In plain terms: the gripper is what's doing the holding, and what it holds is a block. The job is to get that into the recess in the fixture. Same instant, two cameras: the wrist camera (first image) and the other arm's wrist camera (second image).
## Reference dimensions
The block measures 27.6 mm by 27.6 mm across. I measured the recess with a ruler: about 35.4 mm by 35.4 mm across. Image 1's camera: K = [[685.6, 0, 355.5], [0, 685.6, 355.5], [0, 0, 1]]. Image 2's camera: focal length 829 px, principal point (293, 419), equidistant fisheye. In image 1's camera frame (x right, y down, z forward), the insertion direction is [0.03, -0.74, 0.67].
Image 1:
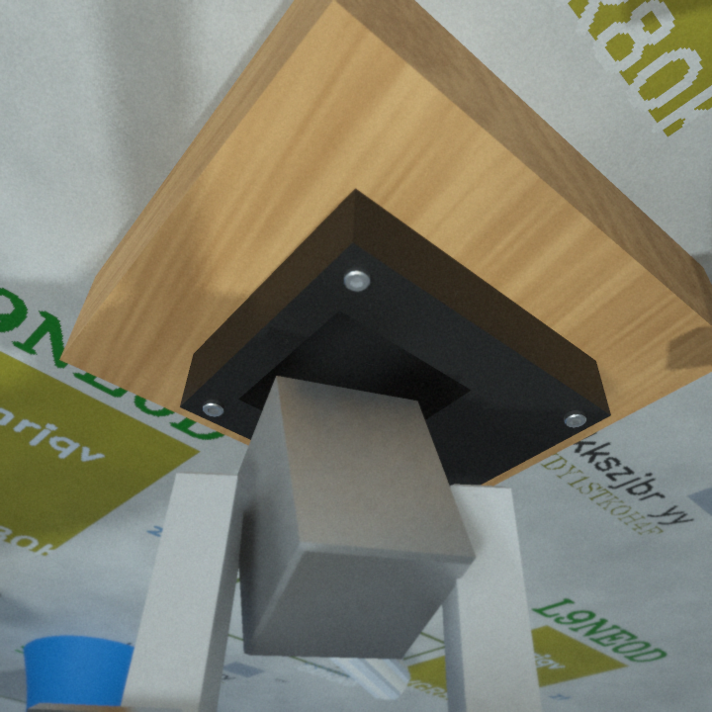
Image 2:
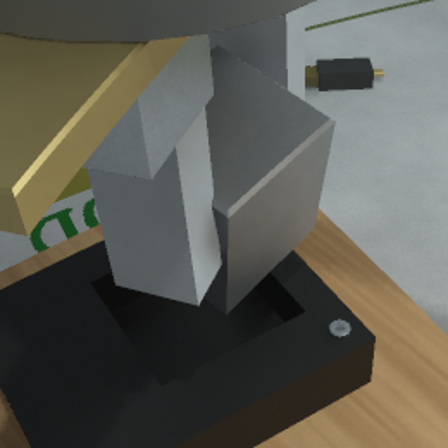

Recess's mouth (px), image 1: (353, 394)
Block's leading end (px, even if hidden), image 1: (323, 439)
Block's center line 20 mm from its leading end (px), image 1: (340, 523)
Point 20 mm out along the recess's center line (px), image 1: (349, 475)
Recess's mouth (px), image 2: (194, 296)
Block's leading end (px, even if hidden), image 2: (220, 233)
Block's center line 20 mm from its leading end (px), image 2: (221, 177)
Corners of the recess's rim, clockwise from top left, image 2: (90, 282), (223, 220), (306, 311), (161, 386)
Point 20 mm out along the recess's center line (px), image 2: (184, 230)
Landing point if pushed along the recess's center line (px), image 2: (226, 284)
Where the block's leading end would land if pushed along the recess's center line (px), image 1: (328, 377)
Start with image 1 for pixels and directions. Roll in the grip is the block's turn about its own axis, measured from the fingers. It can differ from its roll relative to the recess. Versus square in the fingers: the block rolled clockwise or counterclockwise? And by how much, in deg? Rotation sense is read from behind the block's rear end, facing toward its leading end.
Clockwise, 19°
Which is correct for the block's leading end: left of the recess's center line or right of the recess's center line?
Left
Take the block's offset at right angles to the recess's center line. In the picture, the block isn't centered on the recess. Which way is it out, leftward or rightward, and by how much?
Leftward, 5.4 mm
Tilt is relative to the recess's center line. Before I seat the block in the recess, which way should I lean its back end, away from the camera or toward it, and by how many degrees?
Away from the camera, by 10 degrees.
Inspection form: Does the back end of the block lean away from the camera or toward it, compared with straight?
The back end leans 10° toward the camera.
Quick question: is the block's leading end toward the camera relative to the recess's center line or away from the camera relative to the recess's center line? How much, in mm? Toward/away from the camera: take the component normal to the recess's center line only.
Toward, 5.3 mm
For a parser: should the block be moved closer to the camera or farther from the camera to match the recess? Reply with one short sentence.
It should be moved farther from the camera.
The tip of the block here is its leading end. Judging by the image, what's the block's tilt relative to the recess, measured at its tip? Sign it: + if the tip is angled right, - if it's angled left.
-12°
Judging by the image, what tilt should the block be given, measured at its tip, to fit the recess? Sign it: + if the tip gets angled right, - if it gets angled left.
12°
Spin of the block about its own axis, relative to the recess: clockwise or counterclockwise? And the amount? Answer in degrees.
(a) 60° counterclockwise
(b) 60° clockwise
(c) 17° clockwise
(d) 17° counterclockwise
d
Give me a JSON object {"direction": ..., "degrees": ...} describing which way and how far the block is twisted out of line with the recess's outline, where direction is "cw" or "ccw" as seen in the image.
{"direction": "ccw", "degrees": 17}
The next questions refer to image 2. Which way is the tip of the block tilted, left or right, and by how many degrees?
Left, 3 degrees
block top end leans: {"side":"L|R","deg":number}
{"side":"R","deg":3}
